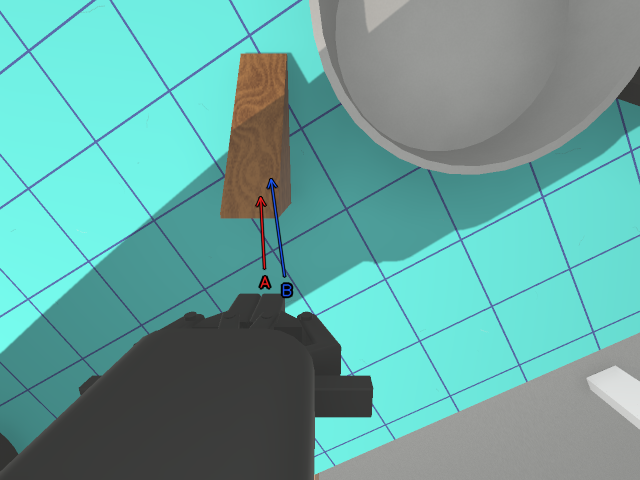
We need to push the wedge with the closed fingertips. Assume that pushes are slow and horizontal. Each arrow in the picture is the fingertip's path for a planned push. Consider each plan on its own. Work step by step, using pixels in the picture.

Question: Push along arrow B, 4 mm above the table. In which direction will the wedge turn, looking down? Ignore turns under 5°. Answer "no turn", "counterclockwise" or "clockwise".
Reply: Center of mass: (262, 153)
Path: (284, 276) to (271, 179)
The line of the push goes through the center of mass.
That leaves almost no lever to turn it.
Answer: no turn

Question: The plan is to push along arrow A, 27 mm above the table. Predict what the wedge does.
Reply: Center of mass: (262, 153)
Path: (264, 268) to (260, 197)
The line of the push goes through the center of mass.
That leaves almost no lever to turn it.
Answer: It slides along with almost no turn.
